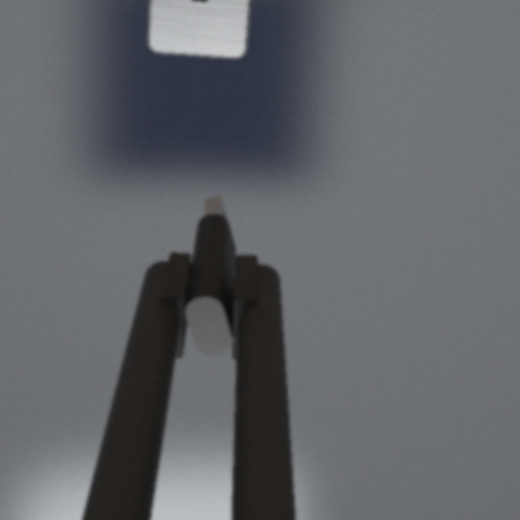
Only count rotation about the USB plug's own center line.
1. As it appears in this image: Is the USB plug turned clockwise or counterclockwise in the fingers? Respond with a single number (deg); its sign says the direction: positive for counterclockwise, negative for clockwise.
+16
